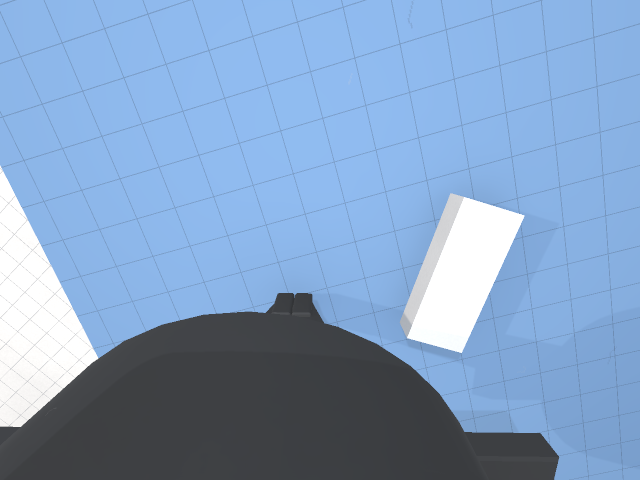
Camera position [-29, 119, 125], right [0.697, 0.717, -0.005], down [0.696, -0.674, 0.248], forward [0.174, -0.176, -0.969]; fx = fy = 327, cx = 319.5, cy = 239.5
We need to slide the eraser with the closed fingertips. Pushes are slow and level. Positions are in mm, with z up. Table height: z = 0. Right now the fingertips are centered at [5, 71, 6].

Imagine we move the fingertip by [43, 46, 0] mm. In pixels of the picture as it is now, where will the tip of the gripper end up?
[453, 303]

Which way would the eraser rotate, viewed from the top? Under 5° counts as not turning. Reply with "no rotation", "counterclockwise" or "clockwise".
counterclockwise

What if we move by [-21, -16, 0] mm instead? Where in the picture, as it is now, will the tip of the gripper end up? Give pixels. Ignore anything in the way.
[227, 296]
